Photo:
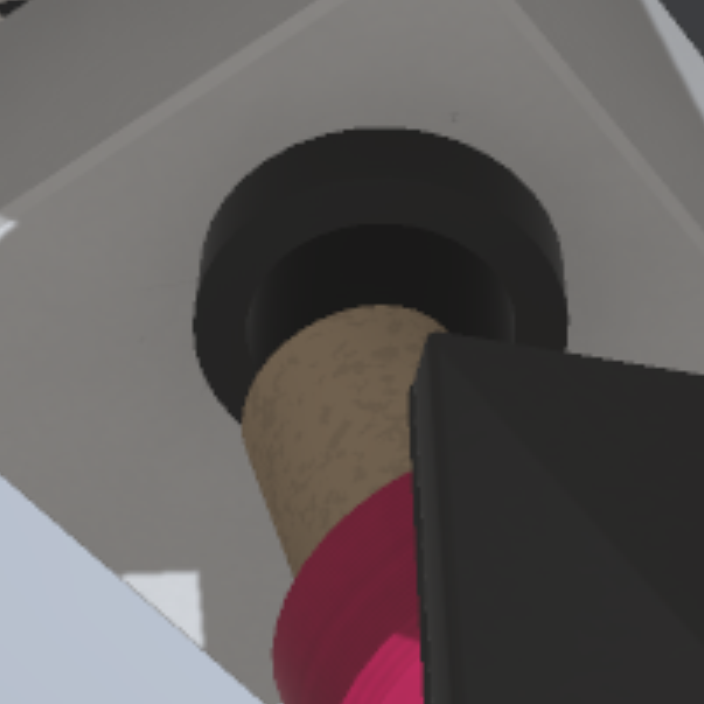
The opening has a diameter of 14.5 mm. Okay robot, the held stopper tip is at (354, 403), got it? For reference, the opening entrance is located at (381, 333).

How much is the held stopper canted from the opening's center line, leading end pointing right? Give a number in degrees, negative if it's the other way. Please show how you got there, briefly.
Leading end at (354, 403)
10 mm back along its center line: (423, 523)
If it were straight, that would be at (350, 535)
The difference has a component of 73.3 px right
At about 20.66 px/mm, that's 73.3 / 20.66 = 3.5 mm
Its tail end leans asin(3.5 / 10) = 20° that way, so its leading end points left
=> -20
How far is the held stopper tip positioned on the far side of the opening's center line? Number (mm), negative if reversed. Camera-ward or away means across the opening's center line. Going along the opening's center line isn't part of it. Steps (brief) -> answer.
Leading end at (354, 403), opening at (381, 333)
Gap along the axis ≈ 5.0 mm
Pushed straight in, it lands at (356, 344)
Its miss has a component of 11.2 px away from the camera
Scale that way ≈ 14.62 px/mm
Offset = 11.2 / 14.62 = 0.8 mm
=> +0.8
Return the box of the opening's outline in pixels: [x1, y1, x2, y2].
[246, 223, 515, 436]
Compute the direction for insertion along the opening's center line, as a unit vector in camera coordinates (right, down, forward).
[-0.05, -0.55, 0.83]
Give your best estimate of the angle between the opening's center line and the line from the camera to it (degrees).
38 degrees
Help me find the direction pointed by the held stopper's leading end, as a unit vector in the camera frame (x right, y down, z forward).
[-0.40, -0.50, 0.76]
